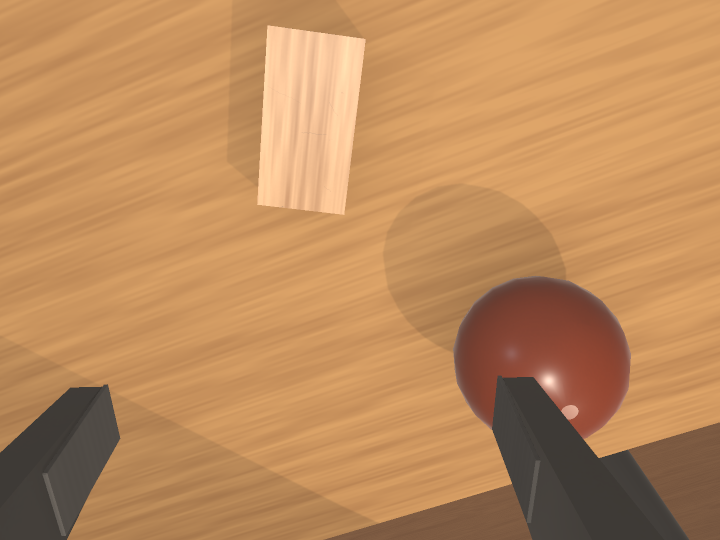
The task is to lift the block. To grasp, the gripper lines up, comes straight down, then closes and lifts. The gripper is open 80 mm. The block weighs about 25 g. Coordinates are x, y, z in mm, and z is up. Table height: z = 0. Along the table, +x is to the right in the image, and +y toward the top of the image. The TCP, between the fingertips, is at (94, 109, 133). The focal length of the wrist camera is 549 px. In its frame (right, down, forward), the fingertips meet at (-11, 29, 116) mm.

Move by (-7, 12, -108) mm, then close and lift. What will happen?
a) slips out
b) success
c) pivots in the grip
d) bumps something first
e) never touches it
e
